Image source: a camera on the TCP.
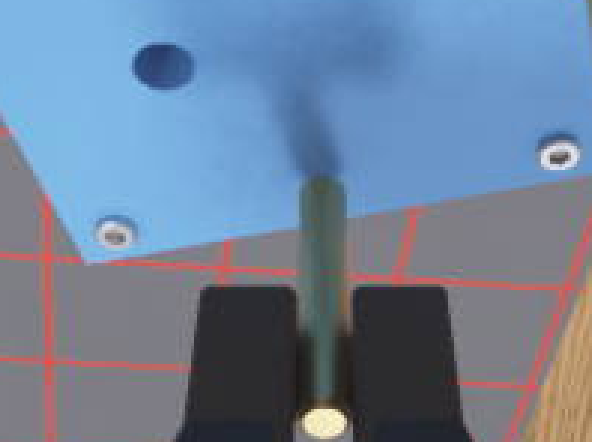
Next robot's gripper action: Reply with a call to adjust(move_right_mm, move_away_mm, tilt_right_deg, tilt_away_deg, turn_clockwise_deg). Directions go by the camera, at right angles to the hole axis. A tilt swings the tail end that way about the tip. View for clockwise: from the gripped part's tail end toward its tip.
adjust(-16.5, -15.5, 1, 10, 0)
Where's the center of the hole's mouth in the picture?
[164, 67]
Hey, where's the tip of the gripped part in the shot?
[322, 190]
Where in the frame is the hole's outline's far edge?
[164, 90]
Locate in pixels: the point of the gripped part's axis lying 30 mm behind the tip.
[324, 405]
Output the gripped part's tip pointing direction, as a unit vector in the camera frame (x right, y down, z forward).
[-0.01, -0.53, 0.85]
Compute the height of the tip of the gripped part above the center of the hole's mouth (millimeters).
2.0 mm
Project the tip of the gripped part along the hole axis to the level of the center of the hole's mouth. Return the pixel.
[322, 176]
